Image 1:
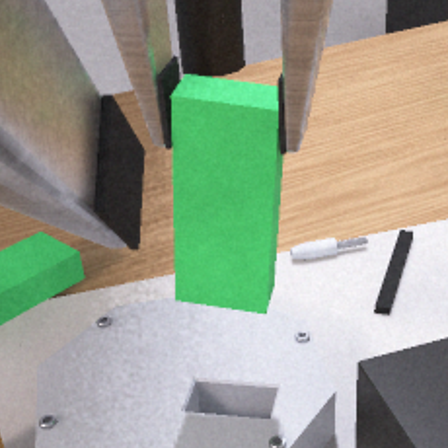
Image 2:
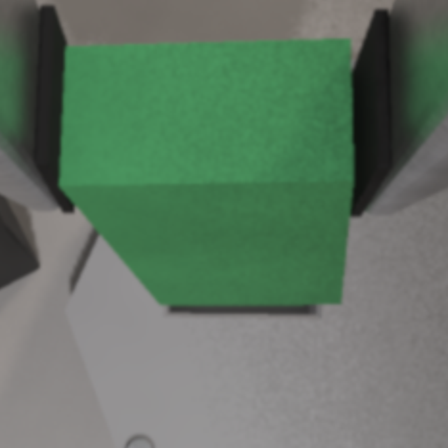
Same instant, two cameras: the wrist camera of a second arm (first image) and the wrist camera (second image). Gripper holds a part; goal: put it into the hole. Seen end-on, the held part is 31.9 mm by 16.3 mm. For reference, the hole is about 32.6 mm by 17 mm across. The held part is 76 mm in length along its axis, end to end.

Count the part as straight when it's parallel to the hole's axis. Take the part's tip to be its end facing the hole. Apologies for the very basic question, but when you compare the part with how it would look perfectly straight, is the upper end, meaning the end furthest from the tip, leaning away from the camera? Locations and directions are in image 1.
No
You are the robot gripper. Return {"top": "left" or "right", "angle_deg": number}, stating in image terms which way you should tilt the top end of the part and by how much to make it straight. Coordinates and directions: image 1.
{"top": "left", "angle_deg": 5}
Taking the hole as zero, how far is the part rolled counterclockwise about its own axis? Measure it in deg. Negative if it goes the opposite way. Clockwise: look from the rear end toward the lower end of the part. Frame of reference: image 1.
0
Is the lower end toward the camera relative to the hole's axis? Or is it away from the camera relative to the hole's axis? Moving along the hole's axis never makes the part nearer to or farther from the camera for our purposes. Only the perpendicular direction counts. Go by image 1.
away
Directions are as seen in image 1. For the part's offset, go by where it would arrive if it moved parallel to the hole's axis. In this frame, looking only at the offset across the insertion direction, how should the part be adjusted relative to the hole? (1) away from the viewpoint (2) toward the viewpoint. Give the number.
2
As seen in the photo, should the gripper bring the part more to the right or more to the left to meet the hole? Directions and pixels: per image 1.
It should bring it more to the left.
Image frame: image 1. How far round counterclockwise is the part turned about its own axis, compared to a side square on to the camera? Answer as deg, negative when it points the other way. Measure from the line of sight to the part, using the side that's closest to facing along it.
-12
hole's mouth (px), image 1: [231, 397]
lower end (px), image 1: [225, 293]
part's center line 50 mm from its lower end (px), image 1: [228, 169]
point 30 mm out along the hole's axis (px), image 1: [226, 335]
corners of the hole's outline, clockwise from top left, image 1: [195, 379], [278, 386], [270, 417], [184, 409]
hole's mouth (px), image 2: [242, 274]
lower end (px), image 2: [250, 259]
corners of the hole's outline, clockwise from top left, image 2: [168, 235], [316, 237], [317, 314], [166, 312]
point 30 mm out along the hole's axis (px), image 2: [246, 248]
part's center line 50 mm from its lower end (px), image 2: [225, 179]
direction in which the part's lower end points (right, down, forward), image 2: [0.10, 0.23, 0.97]
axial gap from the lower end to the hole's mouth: 45 mm
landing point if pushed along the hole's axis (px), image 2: [242, 297]
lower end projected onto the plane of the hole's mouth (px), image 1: [234, 388]
